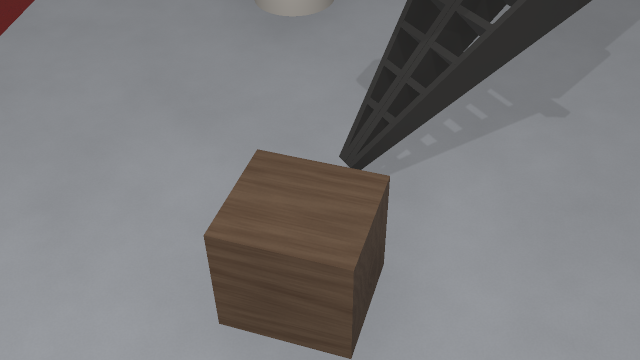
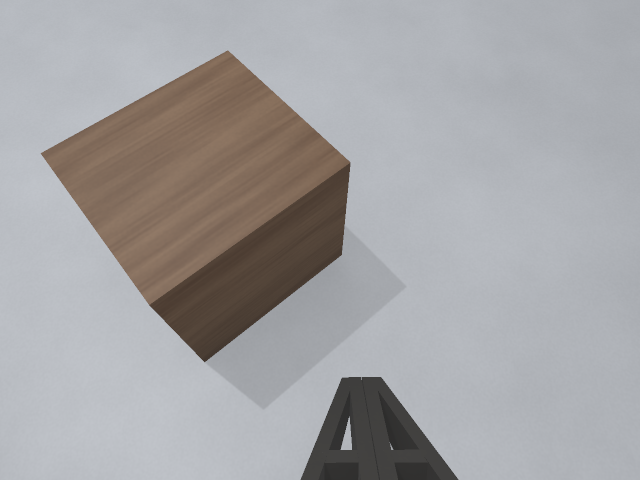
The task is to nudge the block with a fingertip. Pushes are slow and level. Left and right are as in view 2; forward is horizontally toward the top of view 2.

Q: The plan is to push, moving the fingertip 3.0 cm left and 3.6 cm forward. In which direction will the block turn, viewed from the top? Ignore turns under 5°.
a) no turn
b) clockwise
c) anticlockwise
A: a

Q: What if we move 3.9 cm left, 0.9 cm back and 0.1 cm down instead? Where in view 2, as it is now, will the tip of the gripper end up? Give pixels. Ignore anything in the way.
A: (195, 428)

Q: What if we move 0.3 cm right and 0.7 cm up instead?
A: (378, 381)

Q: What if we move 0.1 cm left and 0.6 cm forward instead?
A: (357, 363)

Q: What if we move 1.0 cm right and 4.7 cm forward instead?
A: (387, 219)

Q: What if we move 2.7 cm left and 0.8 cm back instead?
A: (248, 421)
